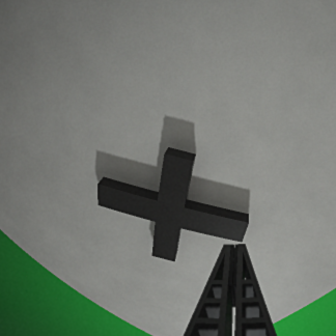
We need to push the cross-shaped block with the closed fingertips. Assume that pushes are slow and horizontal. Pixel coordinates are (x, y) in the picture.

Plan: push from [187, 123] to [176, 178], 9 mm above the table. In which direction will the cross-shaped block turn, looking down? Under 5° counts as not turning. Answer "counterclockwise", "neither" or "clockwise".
neither
